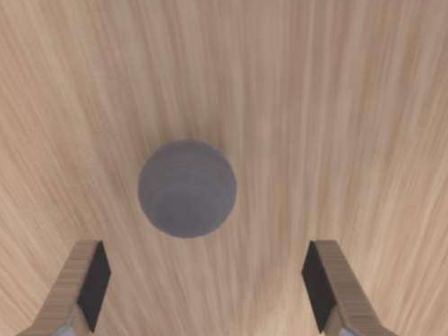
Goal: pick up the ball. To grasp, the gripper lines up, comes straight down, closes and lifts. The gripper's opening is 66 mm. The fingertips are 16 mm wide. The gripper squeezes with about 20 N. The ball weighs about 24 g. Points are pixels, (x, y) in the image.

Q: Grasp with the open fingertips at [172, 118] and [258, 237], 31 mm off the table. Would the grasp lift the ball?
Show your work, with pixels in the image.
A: Way in: clear.
The fingers overlap it by 9 mm from their tips.
They meet a corner or a slope.
That's too steep for friction to hold.
Answer: No.
